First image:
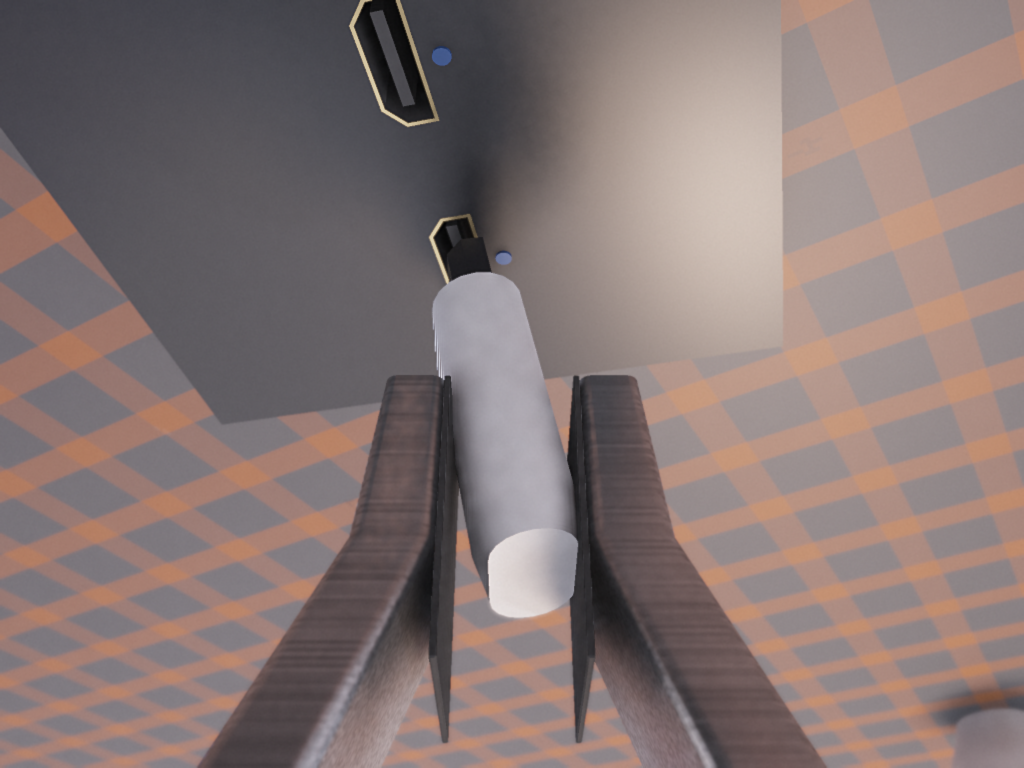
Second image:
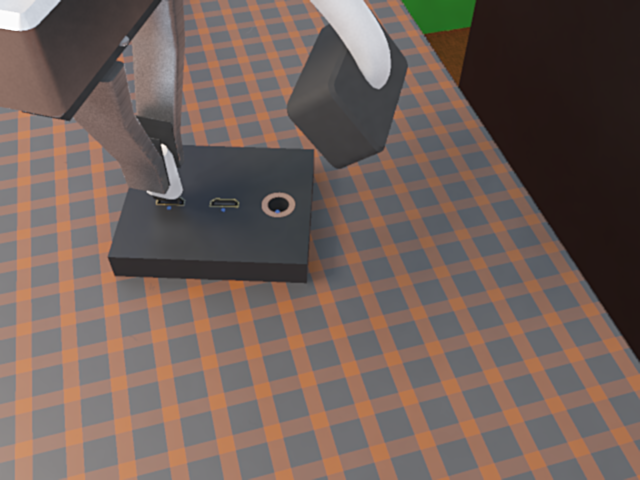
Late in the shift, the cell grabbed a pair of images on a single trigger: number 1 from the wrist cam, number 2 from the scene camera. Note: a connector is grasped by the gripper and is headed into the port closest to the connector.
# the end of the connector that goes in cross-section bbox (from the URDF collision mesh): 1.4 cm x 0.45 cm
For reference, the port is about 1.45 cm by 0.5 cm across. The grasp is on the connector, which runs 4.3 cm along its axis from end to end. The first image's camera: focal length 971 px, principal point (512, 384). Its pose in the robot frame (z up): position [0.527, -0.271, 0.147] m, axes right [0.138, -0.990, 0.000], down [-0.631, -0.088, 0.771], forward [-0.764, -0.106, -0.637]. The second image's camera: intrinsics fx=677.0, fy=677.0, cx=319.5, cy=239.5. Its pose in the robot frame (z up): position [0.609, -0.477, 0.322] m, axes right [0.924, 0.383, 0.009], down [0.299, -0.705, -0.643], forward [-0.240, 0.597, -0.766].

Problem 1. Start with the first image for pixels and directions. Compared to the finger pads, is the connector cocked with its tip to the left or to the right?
Left

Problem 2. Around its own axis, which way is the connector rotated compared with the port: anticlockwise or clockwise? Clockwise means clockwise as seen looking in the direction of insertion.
Clockwise

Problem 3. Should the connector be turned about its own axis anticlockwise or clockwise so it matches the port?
Anticlockwise

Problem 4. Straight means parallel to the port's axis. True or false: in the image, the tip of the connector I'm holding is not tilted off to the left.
False

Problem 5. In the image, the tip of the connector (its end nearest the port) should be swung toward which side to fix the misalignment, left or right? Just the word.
right

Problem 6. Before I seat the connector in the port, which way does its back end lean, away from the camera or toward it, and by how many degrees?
Toward the camera, by 3.6 degrees.

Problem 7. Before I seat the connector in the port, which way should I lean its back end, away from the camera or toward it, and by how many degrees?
Away from the camera, by 3.6 degrees.

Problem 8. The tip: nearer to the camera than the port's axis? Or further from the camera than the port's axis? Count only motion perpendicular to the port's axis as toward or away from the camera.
Further

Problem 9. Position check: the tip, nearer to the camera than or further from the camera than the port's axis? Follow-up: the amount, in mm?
1.3 mm further
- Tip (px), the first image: (466, 281)
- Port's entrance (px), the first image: (462, 263)
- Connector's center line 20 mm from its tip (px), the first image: (492, 397)
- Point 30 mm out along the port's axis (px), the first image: (453, 457)
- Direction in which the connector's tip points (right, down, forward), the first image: [-0.18, -0.73, 0.66]
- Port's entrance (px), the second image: (170, 201)
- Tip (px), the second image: (167, 198)
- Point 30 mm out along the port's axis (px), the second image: (161, 159)
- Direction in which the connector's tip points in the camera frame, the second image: [-0.01, 0.49, 0.87]
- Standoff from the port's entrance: 1.9 mm
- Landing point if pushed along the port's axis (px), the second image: (168, 201)
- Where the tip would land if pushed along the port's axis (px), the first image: (466, 270)
